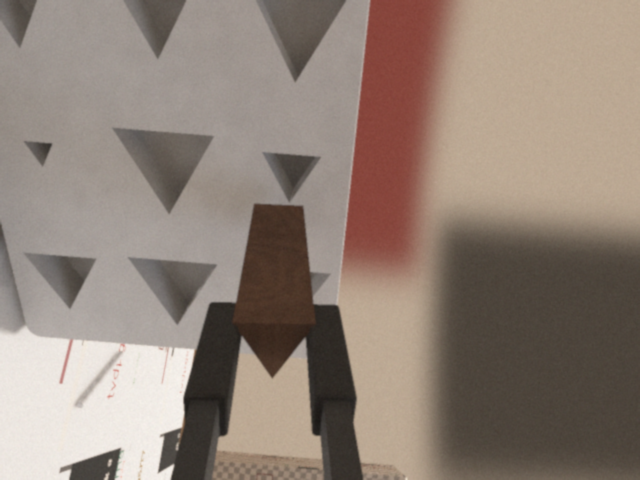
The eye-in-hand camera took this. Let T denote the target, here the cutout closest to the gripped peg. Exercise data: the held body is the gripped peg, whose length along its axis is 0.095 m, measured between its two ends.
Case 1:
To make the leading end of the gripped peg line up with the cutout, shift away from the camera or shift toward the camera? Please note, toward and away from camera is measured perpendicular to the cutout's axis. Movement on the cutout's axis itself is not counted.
Toward
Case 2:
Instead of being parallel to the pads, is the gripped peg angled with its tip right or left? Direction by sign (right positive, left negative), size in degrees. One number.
0
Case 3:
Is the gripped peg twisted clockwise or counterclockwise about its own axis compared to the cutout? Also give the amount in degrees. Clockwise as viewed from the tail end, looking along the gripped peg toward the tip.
0°
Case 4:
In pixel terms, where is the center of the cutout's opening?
[290, 171]
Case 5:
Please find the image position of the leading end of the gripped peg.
[278, 217]
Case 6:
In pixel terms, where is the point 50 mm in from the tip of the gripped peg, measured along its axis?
[276, 267]
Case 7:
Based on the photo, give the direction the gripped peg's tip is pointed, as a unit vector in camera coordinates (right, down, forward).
[-0.07, -0.43, 0.90]
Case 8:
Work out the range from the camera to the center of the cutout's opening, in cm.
22.1 cm
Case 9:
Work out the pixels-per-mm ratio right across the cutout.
2.1
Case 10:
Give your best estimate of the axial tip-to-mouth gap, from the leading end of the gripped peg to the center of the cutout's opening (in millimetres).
13.1 mm
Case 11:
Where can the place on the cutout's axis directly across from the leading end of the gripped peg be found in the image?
[288, 178]
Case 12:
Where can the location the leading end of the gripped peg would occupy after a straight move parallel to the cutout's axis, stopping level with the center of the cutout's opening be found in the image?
[281, 208]
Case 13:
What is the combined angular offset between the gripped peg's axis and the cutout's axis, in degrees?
6°
